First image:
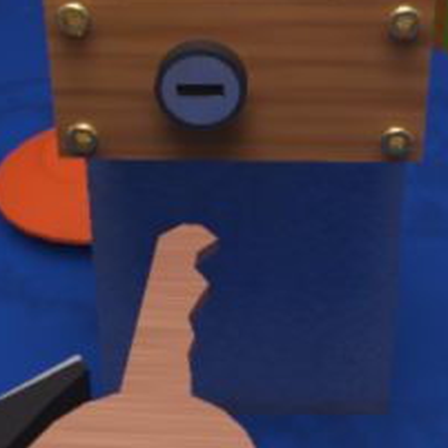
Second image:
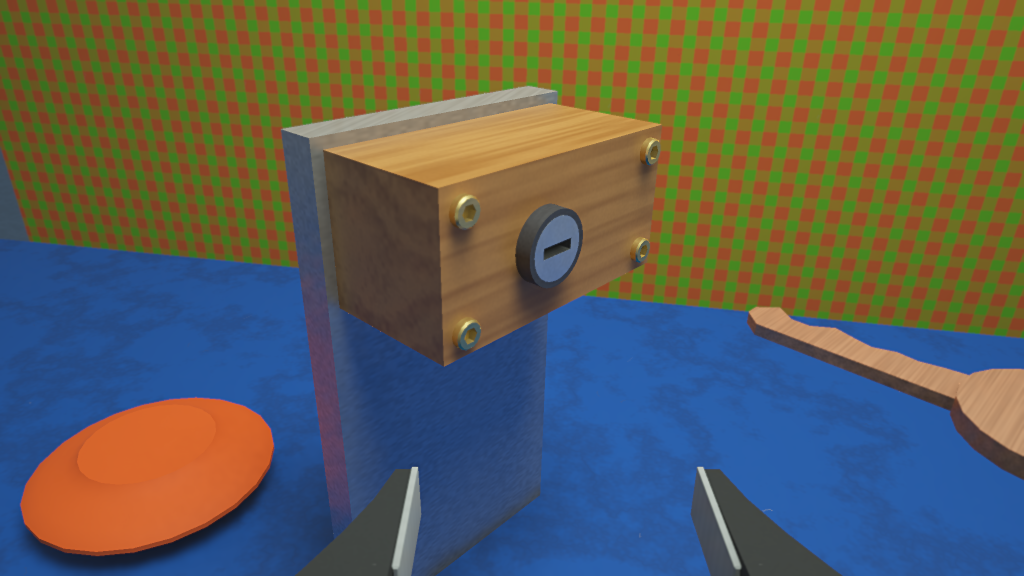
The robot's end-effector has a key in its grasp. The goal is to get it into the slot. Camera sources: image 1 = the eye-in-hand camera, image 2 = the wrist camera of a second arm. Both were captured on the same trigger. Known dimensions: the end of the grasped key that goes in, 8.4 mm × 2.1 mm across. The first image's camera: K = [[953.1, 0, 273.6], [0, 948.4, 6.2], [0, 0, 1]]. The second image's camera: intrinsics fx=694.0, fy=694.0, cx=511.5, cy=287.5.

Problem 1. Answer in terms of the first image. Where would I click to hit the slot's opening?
(200, 90)

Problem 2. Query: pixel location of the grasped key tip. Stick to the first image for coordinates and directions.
(191, 230)

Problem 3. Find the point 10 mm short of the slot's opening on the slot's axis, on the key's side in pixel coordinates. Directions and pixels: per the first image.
(196, 117)

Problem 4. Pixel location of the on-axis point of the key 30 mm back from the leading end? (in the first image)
(159, 386)

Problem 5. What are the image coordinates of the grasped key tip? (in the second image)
(751, 314)

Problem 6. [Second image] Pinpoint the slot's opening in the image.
(557, 248)

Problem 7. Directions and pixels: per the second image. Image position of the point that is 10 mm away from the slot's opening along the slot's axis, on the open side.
(595, 262)

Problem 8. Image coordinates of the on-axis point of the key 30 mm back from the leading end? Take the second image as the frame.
(940, 385)

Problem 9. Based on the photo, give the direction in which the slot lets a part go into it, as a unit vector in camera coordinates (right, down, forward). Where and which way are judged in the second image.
[-0.73, -0.31, 0.61]

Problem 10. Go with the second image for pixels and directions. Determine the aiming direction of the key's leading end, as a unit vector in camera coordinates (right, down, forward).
[-0.70, -0.32, 0.64]

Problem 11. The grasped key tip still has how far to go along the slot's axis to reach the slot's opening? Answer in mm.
42 mm

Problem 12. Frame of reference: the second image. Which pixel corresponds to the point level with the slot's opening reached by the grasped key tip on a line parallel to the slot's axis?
(562, 248)

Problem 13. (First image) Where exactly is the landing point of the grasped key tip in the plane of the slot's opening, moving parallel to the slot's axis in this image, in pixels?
(210, 92)

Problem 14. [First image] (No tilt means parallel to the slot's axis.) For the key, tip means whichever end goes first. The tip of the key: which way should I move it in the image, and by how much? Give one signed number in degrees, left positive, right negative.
2.2°

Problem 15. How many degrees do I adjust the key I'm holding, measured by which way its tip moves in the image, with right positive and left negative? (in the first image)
-2.2°

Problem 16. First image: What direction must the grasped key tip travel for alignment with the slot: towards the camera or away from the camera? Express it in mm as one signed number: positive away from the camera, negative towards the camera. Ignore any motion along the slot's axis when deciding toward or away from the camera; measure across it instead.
0

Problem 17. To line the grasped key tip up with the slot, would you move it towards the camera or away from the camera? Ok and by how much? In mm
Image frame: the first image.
0 mm

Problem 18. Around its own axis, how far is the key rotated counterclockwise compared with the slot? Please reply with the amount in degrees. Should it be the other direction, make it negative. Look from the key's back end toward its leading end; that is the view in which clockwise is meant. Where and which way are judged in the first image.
0.0
